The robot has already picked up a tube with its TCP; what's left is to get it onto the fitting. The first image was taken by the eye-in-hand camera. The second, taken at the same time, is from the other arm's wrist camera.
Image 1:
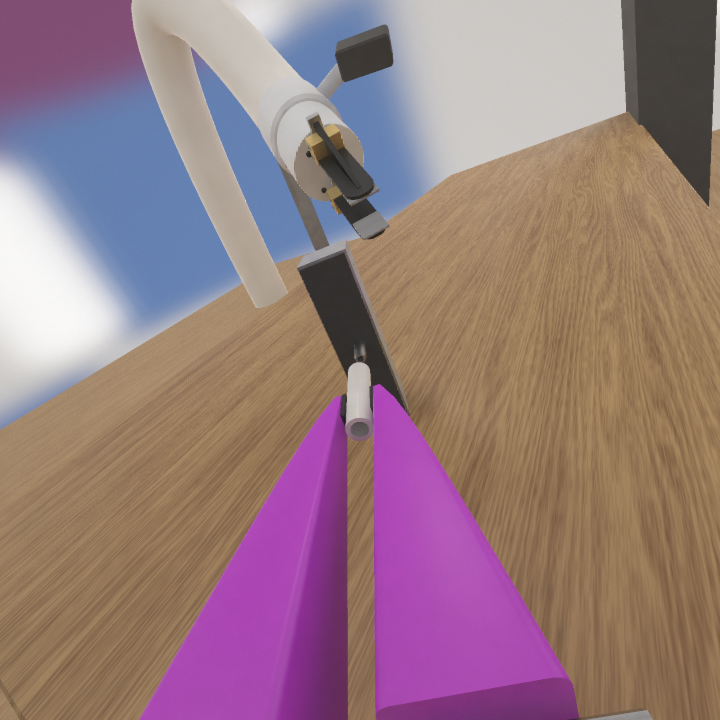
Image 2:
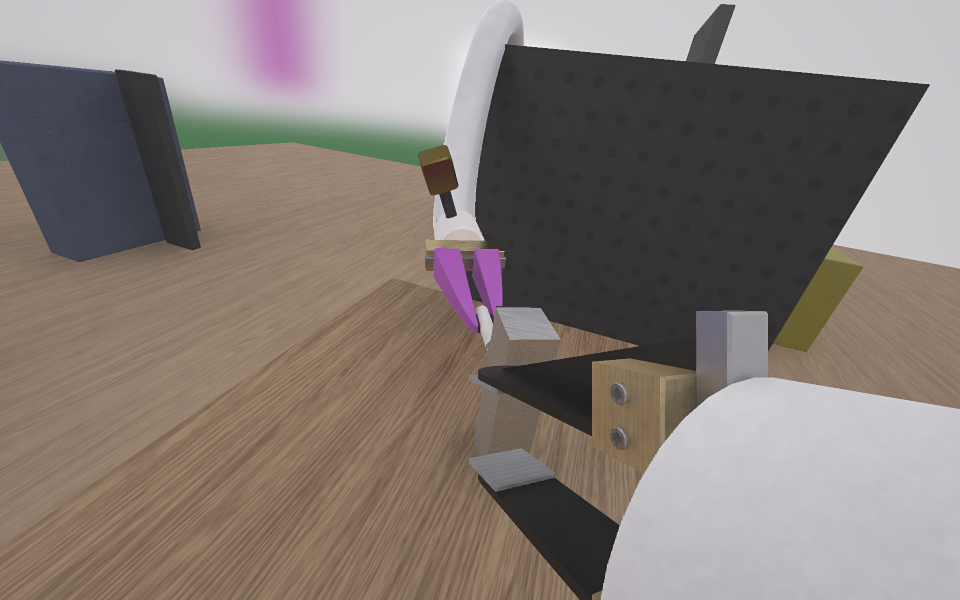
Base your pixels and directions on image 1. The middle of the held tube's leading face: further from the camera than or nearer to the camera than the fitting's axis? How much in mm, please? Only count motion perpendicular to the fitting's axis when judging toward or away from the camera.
further, 0.3 mm
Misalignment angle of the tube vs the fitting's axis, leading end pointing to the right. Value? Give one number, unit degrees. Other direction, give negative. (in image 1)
+1
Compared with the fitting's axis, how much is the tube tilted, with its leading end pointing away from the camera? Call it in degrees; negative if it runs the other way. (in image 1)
+1
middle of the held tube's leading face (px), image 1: (359, 371)
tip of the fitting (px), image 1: (360, 358)
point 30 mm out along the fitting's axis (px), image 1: (361, 386)
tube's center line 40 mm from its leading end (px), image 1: (359, 416)
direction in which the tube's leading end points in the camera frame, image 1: [-0.01, -0.43, 0.90]
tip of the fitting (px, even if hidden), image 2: (495, 357)
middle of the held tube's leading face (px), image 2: (492, 345)
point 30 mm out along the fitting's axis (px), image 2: (487, 333)
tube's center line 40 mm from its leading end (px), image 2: (483, 316)
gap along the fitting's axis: 14.3 mm
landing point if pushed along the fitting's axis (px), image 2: (497, 357)
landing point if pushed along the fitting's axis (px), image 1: (358, 359)
